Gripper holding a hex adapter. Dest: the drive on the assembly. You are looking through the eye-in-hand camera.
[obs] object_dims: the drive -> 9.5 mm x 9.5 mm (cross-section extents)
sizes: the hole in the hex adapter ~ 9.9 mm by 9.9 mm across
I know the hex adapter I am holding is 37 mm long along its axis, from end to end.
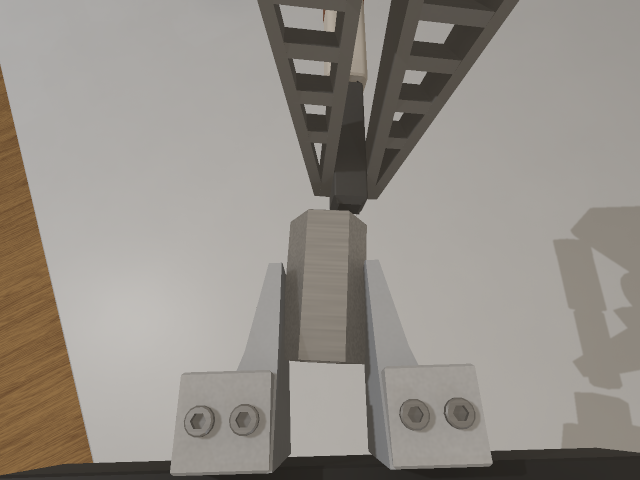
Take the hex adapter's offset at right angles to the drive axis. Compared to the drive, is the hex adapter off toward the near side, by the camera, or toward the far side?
Toward the near side, 1.1 mm.
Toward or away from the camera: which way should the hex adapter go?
Away from the camera
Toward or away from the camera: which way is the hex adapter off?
Toward the camera
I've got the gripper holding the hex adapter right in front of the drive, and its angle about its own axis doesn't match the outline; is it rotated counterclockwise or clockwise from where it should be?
It's rotated 8° counterclockwise from where it should be.
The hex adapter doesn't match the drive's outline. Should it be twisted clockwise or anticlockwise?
clockwise
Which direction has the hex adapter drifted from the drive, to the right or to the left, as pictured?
It has drifted to the left.
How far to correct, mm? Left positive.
-5.6 mm
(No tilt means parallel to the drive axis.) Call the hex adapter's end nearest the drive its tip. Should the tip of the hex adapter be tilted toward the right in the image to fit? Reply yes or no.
no
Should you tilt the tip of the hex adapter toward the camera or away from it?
away
